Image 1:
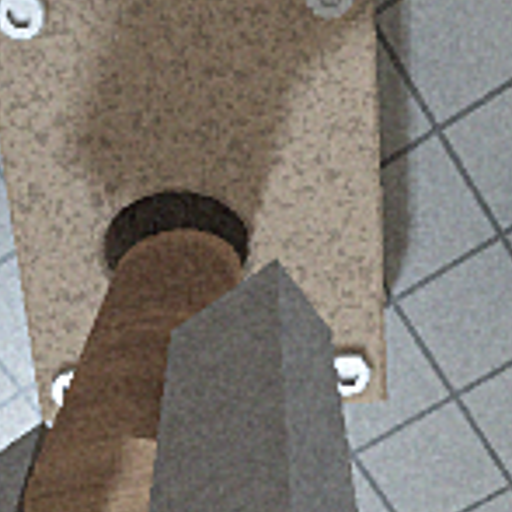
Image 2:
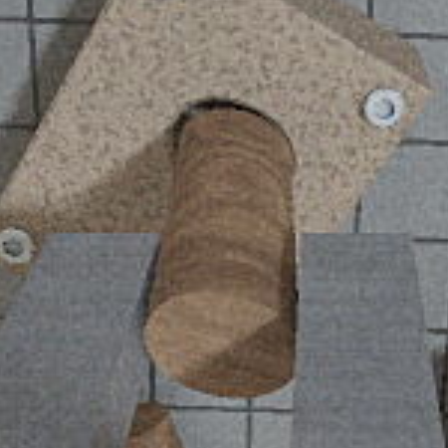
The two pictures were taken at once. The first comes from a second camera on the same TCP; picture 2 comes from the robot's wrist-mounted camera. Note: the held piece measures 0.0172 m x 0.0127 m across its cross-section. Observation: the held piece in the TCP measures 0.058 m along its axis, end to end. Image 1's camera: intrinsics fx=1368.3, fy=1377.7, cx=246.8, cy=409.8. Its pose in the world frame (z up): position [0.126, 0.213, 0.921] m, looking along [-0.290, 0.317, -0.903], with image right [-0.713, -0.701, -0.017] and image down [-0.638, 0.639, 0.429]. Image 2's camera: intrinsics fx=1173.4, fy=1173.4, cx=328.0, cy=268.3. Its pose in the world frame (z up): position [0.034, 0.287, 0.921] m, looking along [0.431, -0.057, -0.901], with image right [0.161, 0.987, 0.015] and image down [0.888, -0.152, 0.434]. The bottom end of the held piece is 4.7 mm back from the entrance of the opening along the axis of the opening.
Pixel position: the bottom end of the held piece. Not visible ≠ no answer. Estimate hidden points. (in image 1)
(177, 277)
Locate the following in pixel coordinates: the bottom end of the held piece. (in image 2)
(235, 150)
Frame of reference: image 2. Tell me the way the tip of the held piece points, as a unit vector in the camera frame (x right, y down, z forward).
[-0.05, -0.45, 0.89]
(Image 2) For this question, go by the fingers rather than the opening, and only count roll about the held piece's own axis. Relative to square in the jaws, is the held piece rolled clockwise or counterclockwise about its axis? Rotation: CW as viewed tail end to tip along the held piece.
clockwise
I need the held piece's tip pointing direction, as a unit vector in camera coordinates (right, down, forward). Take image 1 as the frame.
[0.05, -0.43, 0.90]
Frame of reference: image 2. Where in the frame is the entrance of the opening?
(231, 153)
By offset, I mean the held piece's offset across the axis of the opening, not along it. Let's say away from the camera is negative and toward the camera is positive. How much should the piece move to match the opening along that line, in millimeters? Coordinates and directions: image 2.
-2.3 mm
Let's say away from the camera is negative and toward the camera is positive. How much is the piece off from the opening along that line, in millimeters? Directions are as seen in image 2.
+2.3 mm
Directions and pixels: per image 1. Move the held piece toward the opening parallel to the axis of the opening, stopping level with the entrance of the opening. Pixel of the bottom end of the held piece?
(179, 265)
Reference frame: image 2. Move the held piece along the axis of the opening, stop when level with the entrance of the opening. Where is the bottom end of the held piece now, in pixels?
(237, 140)
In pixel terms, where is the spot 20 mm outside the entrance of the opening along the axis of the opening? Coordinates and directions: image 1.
(165, 303)
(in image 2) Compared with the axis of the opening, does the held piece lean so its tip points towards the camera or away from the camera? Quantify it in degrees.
towards, 1 degree
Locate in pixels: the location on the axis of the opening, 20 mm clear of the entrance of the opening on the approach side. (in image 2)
(222, 202)
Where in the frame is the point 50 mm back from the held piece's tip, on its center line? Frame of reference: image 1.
(126, 457)
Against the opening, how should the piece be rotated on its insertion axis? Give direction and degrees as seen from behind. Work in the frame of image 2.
Clockwise 11°
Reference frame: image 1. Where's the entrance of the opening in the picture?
(176, 248)
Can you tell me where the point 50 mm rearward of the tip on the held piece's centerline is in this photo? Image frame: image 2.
(225, 308)
